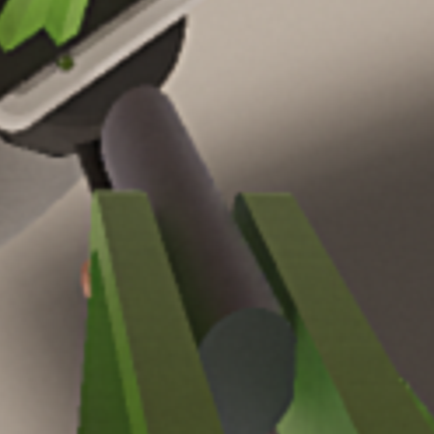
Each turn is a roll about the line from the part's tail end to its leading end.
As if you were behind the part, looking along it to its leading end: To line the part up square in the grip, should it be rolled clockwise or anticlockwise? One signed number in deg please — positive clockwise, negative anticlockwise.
-13
